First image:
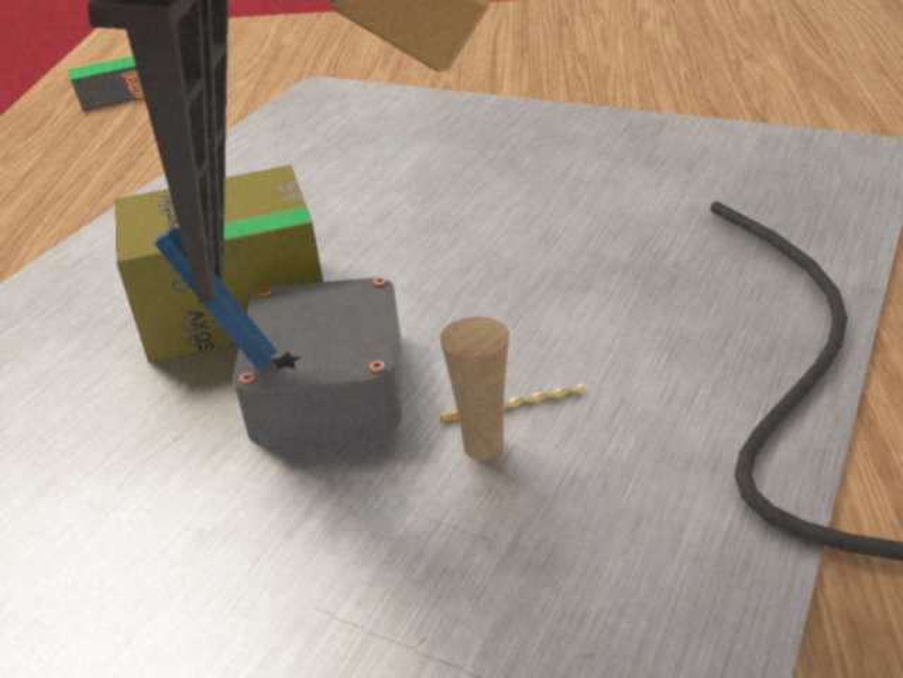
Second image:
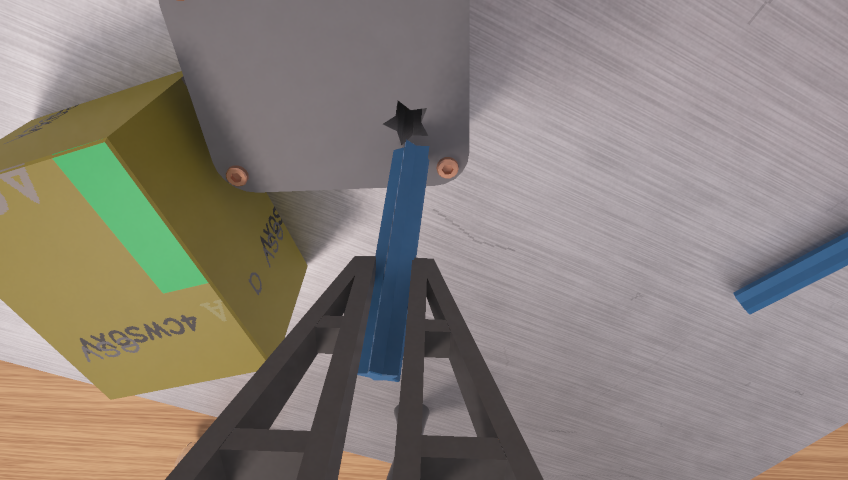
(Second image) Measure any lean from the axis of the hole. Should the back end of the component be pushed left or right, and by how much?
Right, 3°
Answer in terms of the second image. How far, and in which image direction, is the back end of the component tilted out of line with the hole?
3° to the left
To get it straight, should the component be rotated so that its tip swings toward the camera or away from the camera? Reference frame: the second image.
Away from the camera
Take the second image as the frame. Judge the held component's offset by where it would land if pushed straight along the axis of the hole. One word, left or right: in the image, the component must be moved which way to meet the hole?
left
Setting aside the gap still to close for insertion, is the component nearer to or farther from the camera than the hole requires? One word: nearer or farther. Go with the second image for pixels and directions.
farther
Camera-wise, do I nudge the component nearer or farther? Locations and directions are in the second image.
nearer
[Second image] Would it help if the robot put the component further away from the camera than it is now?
No
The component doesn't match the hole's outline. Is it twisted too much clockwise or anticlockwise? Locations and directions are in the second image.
clockwise
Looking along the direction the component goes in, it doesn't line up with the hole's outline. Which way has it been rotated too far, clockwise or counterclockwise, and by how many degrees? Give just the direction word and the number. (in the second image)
clockwise 4
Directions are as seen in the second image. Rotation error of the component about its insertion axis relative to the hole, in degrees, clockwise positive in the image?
+4
